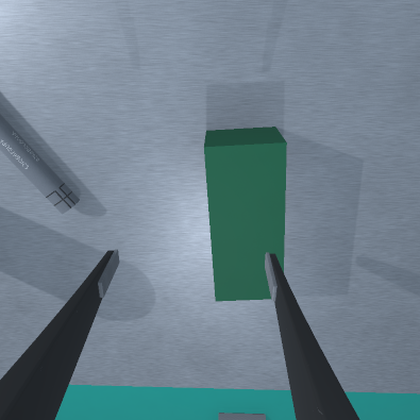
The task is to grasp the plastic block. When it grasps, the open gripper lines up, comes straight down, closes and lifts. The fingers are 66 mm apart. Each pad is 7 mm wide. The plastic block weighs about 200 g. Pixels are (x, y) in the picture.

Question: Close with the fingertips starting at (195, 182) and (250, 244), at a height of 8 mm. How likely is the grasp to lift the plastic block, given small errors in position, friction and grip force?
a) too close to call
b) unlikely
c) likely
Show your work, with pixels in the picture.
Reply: Way in: a finger hits the plastic block at (251, 273).
Answer: b
